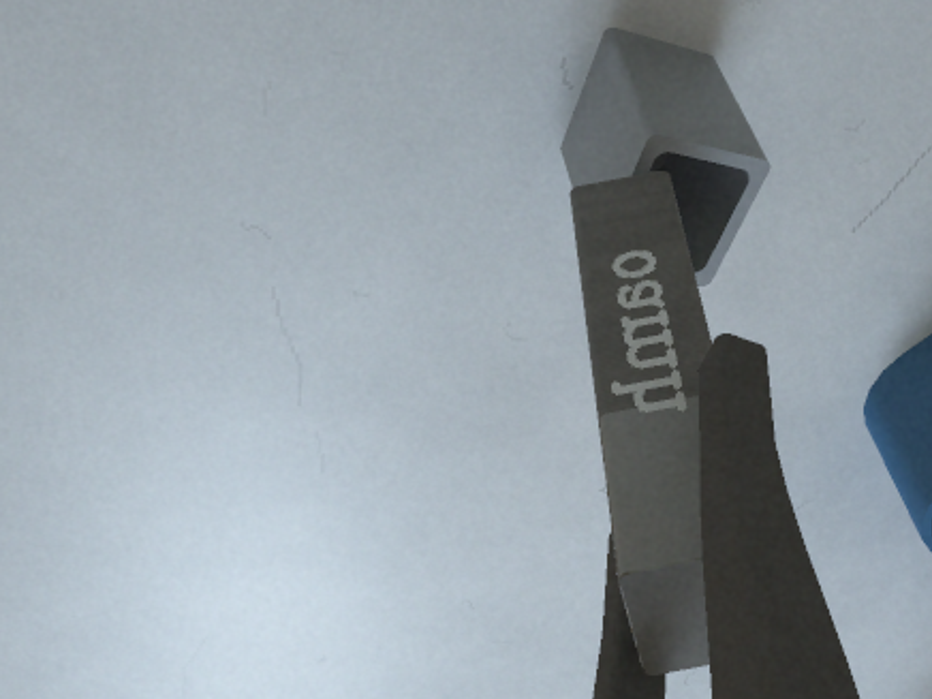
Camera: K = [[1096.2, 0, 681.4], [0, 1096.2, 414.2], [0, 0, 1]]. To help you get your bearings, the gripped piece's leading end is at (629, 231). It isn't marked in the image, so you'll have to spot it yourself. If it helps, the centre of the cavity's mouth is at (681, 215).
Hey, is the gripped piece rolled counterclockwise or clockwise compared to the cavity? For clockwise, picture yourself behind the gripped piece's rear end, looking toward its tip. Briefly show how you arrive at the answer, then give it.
Across its tip, its midline runs from (580, 240) to (677, 222)
Matched to the cavity, that would run from (582, 219) to (674, 243)
So it's rolled about 30° counterclockwise
So: counterclockwise
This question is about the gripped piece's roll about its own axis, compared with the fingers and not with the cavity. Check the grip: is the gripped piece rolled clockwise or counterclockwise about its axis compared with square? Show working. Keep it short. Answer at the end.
Across its tip, its midline runs from (580, 240) to (677, 222)
Square in the fingers, that would run from (582, 219) to (674, 243)
So it's rolled about 30° counterclockwise
So: counterclockwise
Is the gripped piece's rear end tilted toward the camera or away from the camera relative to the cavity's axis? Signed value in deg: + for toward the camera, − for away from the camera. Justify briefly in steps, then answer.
Tip at (629, 231)
50 mm back along its center line: (672, 464)
If it were straight, that would be at (713, 473)
The difference has a component of 20.6 px toward the camera
At about 5.05 px/mm, that's 20.6 / 5.05 = 4.1 mm
Its rear end leans asin(4.1 / 50) = 5° that way, so its tip points away from the camera
So: +5
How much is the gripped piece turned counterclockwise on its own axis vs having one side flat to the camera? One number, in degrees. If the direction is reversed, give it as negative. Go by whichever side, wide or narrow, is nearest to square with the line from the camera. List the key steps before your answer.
Across its tip, its midline runs from (580, 240) to (677, 222)
Square to the camera, that would run from (580, 240) to (677, 222)
So it's rolled about 0°
So: 0
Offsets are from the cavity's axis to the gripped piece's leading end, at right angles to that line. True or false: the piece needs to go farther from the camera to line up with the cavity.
True
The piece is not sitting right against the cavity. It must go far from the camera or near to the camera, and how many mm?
Far from the camera, by 4.2 mm.
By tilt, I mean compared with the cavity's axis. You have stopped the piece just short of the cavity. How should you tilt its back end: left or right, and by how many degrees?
Right, 5°
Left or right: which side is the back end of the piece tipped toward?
Left
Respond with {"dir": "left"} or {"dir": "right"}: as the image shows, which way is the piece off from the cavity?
{"dir": "left"}
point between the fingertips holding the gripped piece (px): (681, 441)
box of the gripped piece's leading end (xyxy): [568, 168, 685, 290]
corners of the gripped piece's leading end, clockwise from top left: (568, 187), (669, 168), (685, 272), (592, 290)
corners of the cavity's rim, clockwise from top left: (658, 149), (754, 171), (701, 274), (610, 258)
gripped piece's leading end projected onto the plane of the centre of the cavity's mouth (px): (623, 215)
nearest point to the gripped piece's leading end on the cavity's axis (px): (687, 231)
